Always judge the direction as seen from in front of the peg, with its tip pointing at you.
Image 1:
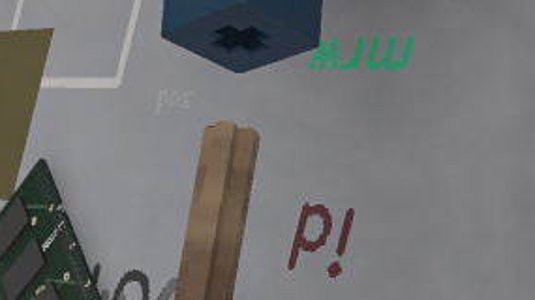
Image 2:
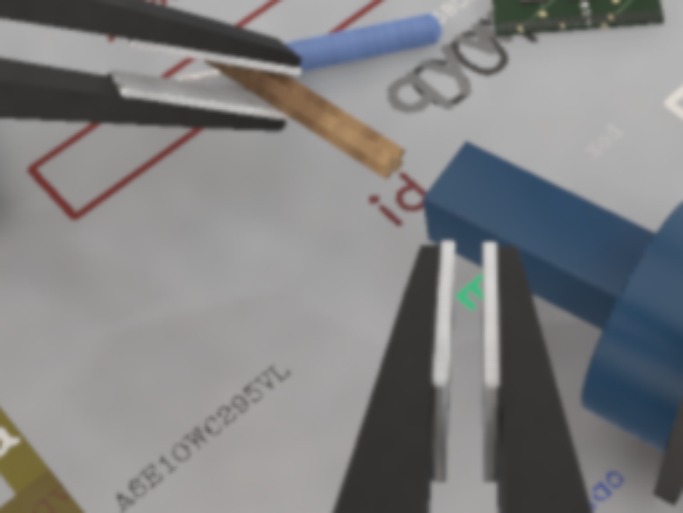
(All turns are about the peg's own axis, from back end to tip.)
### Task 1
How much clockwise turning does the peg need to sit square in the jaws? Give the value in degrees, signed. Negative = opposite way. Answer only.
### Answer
-19.0

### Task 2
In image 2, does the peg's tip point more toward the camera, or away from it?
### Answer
toward
